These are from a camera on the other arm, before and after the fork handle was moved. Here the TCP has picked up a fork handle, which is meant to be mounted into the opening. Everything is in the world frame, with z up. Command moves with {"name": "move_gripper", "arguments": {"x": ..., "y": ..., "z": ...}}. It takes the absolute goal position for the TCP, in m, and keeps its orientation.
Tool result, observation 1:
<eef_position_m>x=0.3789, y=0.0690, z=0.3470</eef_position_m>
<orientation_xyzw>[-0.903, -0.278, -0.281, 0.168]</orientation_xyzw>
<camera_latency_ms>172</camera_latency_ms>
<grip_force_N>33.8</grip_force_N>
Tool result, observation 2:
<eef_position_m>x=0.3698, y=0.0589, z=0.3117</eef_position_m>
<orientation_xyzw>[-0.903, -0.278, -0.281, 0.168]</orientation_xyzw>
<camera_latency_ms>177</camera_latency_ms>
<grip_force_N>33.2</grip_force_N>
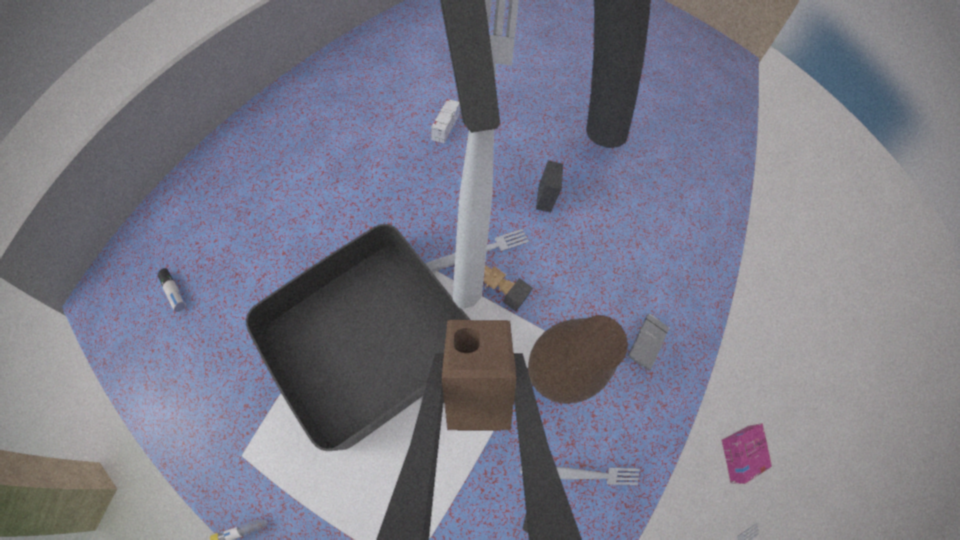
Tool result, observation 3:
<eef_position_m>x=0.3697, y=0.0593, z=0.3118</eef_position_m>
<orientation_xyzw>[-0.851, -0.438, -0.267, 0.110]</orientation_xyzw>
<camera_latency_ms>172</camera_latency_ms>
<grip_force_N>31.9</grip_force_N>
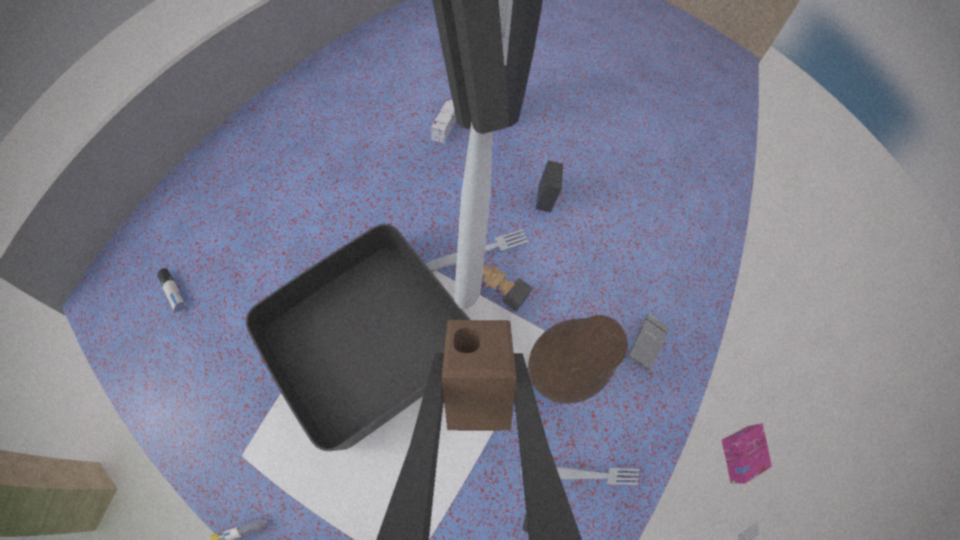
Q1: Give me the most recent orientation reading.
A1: [-0.851, -0.438, -0.267, 0.110]
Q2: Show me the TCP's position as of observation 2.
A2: x=0.3698, y=0.0589, z=0.3117
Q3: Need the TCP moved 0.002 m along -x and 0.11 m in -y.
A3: {"name": "move_gripper", "arguments": {"x": 0.3677, "y": -0.0507, "z": 0.3118}}
